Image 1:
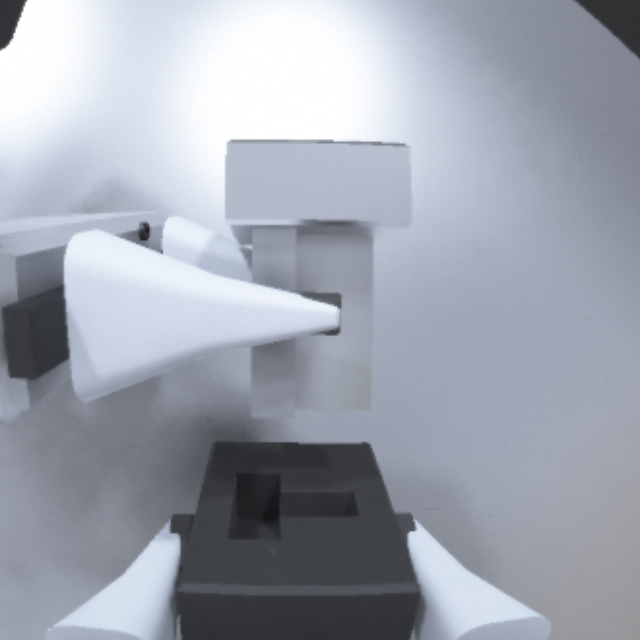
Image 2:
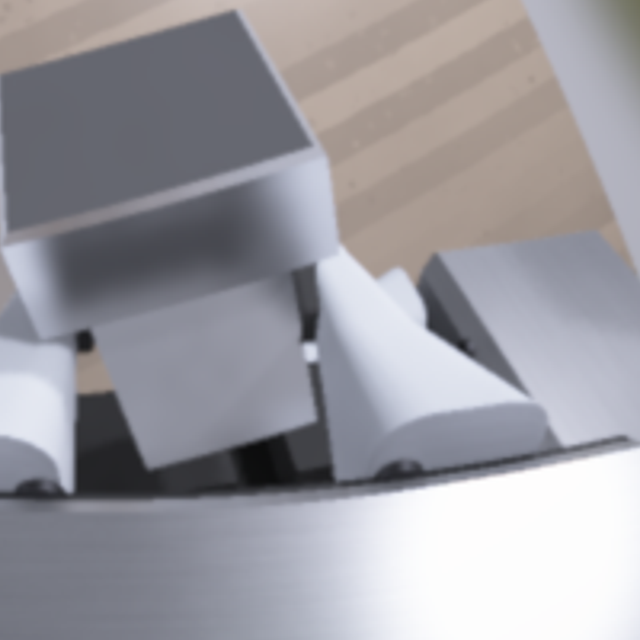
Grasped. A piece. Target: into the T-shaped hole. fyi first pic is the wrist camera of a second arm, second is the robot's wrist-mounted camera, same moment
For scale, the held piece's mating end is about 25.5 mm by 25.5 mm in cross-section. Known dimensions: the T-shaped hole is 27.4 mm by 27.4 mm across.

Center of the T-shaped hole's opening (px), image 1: (294, 504)
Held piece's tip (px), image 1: (310, 407)
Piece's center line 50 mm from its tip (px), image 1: (312, 181)
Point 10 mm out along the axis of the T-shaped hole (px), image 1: (296, 464)
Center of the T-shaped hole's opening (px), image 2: (263, 462)
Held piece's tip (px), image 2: (213, 384)
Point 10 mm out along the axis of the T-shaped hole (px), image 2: (267, 427)
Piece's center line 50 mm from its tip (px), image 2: (144, 136)
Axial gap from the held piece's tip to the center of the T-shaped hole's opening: 20 mm
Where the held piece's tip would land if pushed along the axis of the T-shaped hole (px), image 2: (209, 456)
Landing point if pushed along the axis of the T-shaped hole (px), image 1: (307, 484)
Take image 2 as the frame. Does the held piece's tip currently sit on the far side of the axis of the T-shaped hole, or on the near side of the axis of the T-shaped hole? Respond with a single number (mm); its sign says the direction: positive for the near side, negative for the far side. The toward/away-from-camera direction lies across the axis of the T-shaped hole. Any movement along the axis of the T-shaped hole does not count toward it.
0
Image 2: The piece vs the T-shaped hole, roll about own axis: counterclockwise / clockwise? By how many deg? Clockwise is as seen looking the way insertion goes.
0°
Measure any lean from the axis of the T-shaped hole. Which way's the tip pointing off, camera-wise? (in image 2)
Away from the camera.
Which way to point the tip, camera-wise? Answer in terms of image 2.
Toward the camera.
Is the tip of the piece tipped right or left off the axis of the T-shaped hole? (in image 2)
Right
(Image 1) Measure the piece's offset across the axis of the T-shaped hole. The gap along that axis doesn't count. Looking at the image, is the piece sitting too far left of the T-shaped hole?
No
